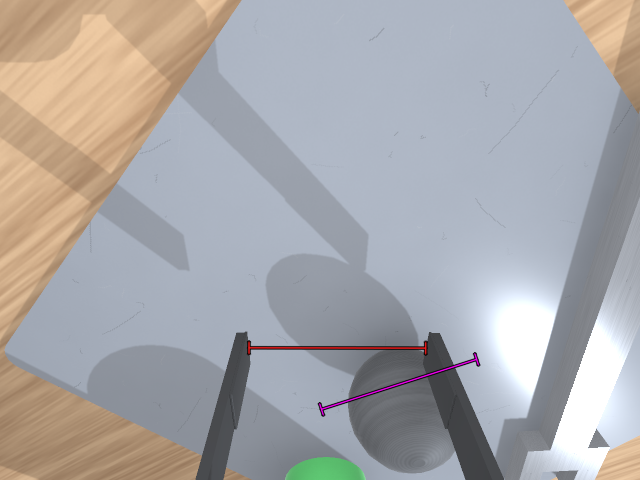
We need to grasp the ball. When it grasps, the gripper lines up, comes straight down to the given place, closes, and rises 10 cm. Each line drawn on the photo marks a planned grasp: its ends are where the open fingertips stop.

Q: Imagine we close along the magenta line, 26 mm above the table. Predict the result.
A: It's held firmly, and lifts cleanly.
